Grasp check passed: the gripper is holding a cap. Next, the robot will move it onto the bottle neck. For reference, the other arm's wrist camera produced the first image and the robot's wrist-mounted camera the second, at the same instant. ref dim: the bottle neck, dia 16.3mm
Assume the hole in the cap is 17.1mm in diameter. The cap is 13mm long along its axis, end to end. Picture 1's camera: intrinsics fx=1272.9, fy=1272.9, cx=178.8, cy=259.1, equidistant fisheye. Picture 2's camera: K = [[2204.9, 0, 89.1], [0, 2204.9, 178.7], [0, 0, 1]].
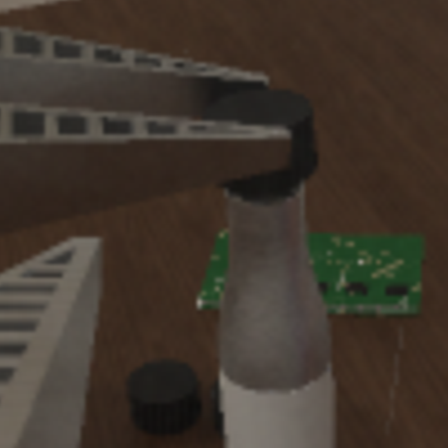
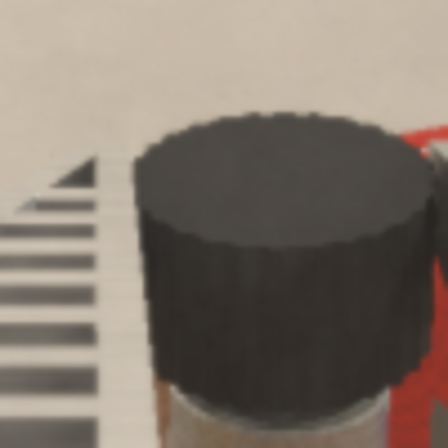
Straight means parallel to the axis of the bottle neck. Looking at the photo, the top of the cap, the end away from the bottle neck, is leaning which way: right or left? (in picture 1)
left
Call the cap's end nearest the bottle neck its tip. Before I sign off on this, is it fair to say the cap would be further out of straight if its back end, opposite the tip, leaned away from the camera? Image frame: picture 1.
Yes
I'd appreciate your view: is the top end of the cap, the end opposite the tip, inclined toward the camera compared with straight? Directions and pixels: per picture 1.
No
